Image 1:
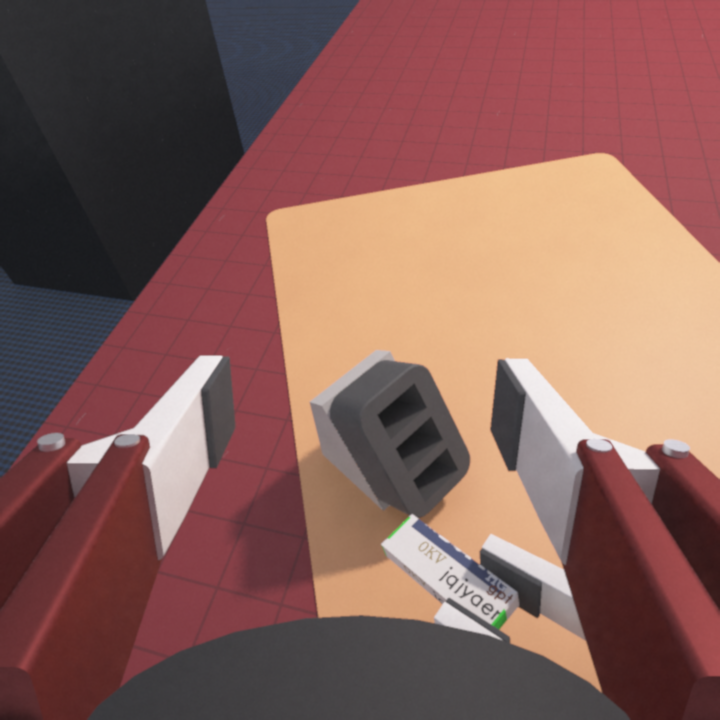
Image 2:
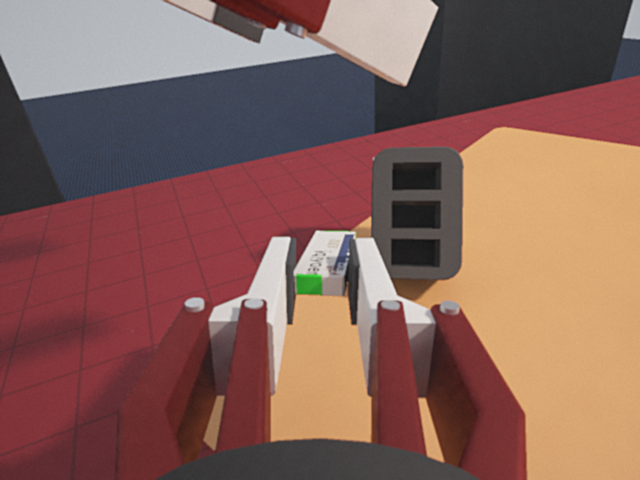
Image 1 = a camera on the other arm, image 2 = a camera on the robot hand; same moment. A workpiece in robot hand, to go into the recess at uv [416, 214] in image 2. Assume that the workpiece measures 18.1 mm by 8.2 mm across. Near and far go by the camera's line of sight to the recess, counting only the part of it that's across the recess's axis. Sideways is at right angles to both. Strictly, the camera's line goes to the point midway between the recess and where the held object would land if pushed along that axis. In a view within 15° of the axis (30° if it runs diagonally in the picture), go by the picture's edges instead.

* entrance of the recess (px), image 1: [419, 443]
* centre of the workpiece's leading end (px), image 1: [397, 533]
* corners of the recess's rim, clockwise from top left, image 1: [395, 448], [431, 416], [443, 439], [408, 472]
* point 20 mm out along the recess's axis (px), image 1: [449, 453]
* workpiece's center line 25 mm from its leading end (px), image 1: [443, 570]
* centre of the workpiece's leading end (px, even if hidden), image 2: [336, 239]
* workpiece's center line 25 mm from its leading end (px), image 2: [328, 258]
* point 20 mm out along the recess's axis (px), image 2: [419, 211]
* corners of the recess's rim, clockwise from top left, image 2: [391, 200], [441, 200], [440, 228], [391, 228]
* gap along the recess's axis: 18 mm
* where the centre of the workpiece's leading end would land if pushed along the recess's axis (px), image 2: [340, 240]
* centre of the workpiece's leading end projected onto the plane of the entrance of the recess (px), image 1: [374, 520]

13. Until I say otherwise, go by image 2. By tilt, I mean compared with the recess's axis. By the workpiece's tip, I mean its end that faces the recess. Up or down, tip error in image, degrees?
Up 19°

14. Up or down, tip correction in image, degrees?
Down 19°

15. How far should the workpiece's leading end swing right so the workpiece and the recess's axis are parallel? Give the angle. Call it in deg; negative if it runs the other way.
0

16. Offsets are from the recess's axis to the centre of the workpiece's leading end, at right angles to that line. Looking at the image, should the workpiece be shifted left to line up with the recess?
No

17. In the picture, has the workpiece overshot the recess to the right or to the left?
It has overshot to the left.

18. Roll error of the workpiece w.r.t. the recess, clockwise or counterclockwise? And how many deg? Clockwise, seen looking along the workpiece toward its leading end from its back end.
0°

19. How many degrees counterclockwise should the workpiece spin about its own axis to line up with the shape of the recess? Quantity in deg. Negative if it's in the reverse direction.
0

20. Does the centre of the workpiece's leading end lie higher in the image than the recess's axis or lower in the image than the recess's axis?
lower

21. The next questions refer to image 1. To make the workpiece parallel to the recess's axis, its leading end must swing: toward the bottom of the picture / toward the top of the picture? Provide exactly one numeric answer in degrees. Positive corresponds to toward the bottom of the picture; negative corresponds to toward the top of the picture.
9

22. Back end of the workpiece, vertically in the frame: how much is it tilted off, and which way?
9°, down
